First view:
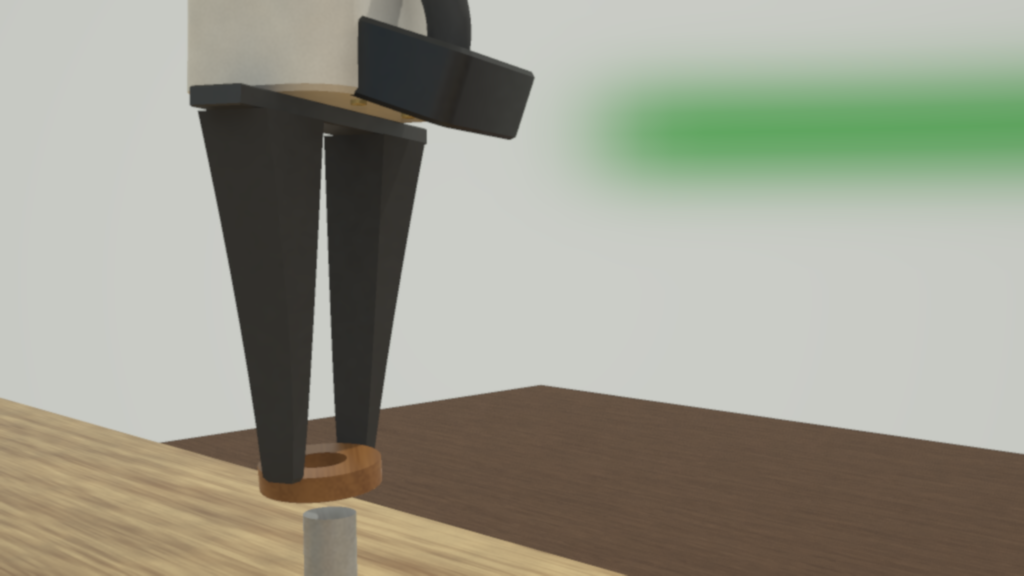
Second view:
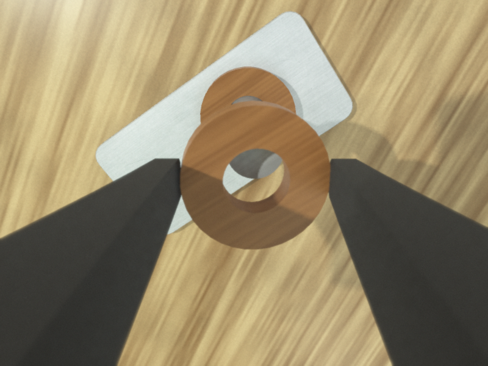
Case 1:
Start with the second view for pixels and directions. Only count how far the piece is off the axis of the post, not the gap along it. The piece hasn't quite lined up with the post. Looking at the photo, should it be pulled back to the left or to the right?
It should be pulled back to the right.
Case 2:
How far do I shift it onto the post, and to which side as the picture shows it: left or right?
1.7 mm to the right
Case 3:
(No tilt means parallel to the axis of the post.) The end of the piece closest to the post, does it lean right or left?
It leans left.
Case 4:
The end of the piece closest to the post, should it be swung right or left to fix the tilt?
It should be swung right.
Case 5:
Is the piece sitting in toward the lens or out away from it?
out
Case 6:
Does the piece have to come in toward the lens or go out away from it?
in
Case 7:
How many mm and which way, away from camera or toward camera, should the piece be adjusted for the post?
3.3 mm toward the camera.
